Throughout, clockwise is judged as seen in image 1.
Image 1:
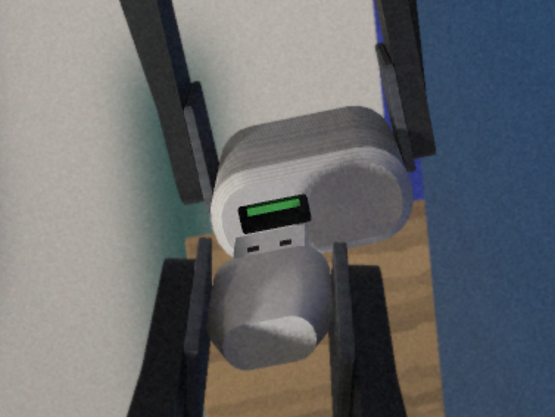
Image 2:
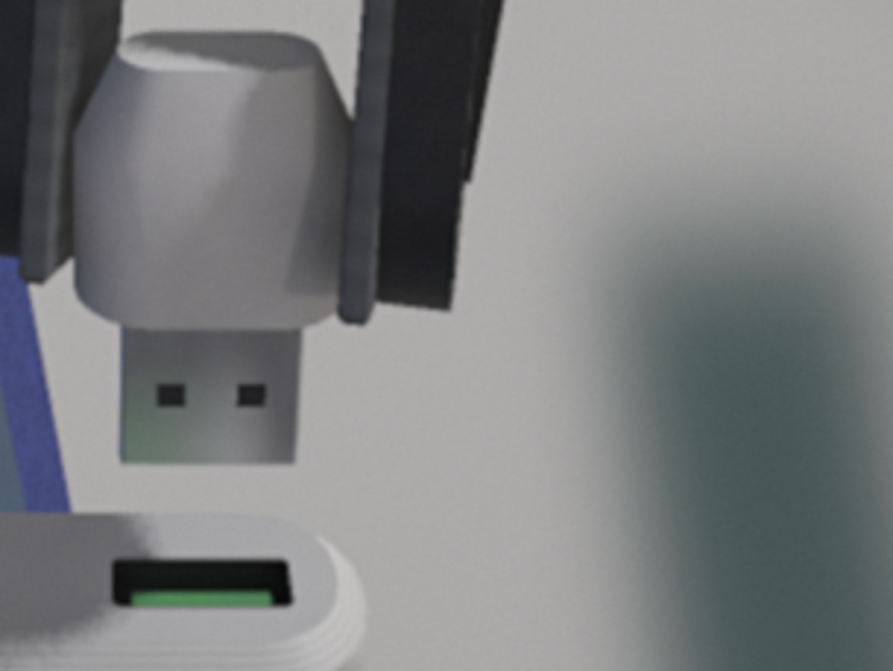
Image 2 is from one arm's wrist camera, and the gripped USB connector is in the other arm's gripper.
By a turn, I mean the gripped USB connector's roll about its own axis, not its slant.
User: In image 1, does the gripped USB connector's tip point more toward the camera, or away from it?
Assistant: Away

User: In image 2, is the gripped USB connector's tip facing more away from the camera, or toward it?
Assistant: Away

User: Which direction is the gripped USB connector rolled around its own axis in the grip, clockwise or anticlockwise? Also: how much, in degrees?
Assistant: Anticlockwise, 14°
